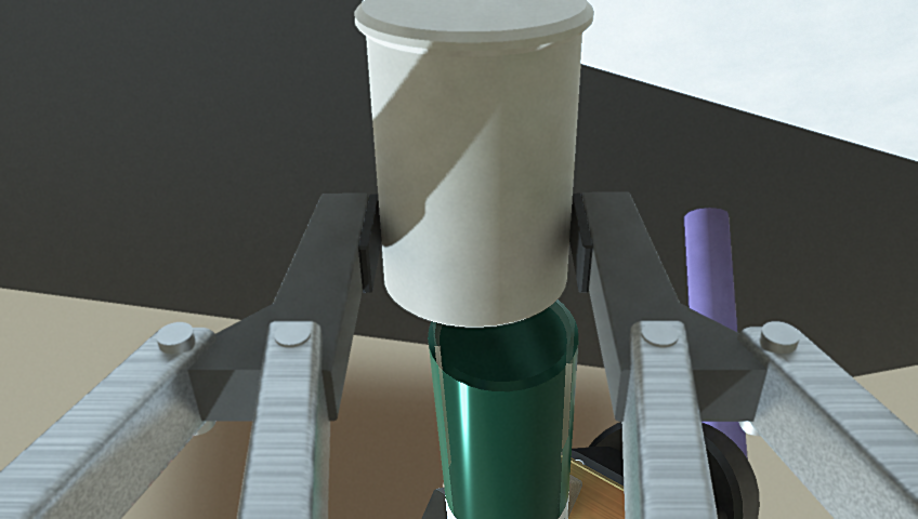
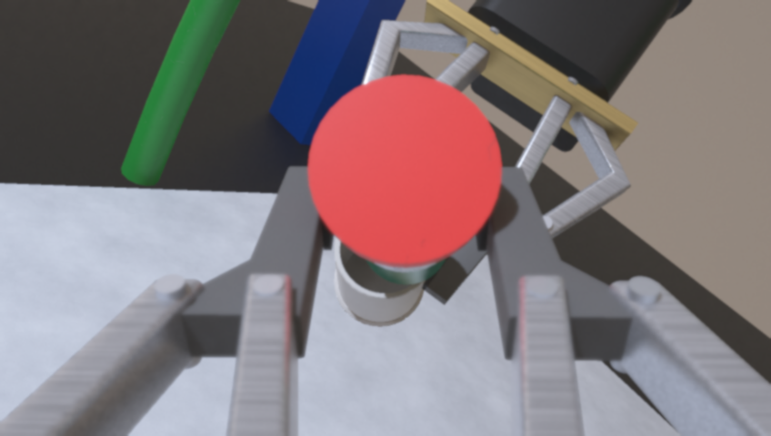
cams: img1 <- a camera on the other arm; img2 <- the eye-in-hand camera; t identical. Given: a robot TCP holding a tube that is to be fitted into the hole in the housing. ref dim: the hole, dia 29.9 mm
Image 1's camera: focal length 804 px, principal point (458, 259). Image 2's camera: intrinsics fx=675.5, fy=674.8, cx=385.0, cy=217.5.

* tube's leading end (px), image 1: (502, 329)
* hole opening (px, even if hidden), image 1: (475, 275)
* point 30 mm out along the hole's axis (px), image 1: (476, 400)
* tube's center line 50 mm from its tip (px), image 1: (506, 485)
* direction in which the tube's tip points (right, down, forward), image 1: [-0.05, -0.76, -0.65]
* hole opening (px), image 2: (384, 249)
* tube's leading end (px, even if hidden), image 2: (405, 241)
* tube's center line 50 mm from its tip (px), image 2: (405, 215)
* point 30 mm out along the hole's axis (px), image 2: (388, 221)
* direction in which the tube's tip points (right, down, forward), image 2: [0.03, 0.16, 0.99]
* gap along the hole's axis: 9.5 mm
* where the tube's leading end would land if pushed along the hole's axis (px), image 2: (403, 249)
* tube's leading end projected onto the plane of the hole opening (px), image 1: (503, 286)
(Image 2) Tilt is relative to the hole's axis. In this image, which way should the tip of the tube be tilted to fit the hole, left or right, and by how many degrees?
Left, 2.4 degrees
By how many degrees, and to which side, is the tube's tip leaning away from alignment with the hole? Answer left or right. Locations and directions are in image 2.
2.4 degrees, right
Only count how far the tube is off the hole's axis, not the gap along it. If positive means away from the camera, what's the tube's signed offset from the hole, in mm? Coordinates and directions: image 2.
+1.4 mm
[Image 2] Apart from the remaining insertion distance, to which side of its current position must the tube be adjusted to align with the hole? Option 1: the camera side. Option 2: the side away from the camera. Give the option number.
1
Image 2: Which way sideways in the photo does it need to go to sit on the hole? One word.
left
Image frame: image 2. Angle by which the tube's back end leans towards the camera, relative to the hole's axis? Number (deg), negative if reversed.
9.5
